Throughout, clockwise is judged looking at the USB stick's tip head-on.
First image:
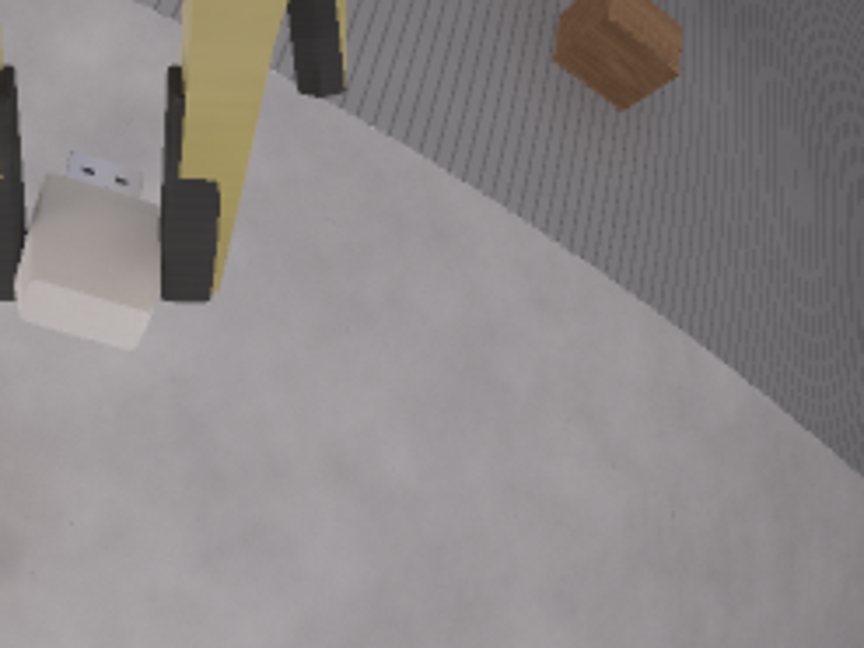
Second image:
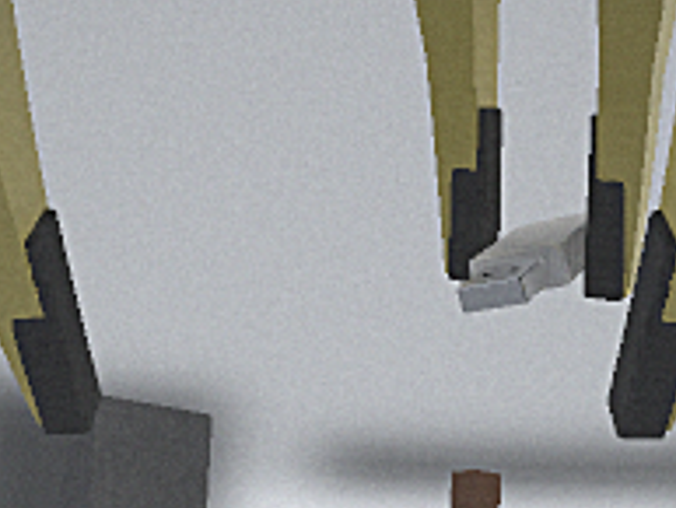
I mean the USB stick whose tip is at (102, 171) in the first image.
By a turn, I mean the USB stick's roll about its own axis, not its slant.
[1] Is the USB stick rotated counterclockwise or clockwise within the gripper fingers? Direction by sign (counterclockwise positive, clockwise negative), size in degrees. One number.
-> 17
